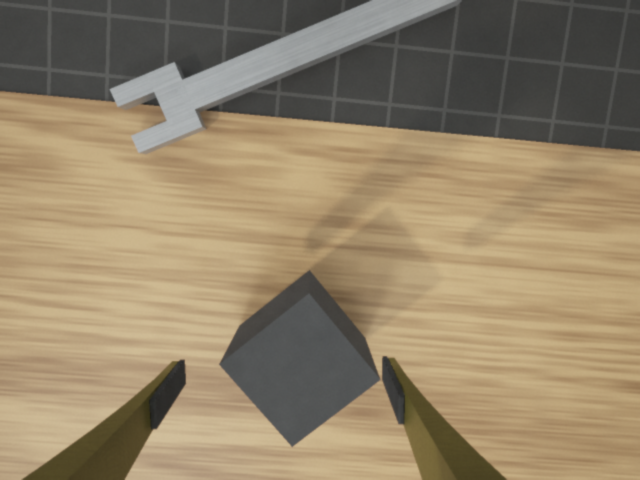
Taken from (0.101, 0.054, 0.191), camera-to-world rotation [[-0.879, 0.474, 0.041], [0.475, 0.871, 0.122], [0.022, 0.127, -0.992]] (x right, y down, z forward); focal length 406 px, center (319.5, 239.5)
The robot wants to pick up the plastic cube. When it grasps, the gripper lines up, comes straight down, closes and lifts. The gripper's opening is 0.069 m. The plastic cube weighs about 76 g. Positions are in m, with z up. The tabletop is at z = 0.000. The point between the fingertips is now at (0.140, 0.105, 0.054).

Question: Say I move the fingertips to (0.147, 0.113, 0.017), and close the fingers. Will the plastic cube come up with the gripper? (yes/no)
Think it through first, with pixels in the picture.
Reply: Open fingertips: (206, 354) and (360, 352)
Their height above the table: 0.017 m
Way in: a finger hits the plastic cube at (372, 370).
Answer: no
